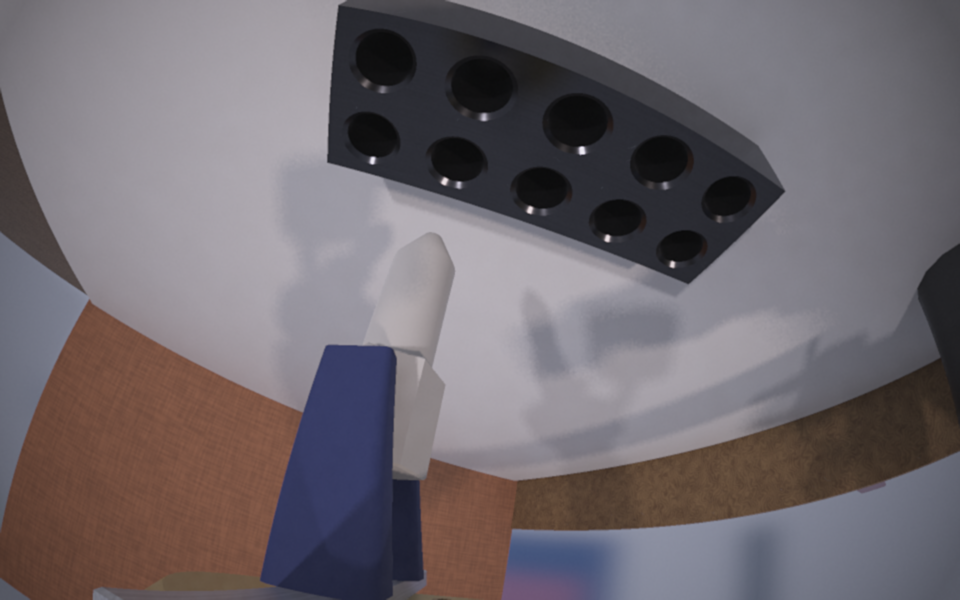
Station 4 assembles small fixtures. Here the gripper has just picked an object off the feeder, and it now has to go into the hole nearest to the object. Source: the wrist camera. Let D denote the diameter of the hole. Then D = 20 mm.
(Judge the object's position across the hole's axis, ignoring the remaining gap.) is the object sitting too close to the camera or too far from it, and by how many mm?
too close to the camera, 3 mm
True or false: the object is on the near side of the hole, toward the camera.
True
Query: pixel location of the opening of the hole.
(456, 163)
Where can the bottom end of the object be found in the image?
(432, 239)
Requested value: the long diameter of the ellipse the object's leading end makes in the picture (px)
20 px
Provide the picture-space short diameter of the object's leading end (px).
13 px
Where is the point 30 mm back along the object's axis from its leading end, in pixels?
(405, 328)
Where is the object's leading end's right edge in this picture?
(442, 242)
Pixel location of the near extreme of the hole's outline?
(463, 142)
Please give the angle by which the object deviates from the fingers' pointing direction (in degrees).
9°
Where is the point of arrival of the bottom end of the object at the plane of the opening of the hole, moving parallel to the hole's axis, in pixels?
(460, 156)
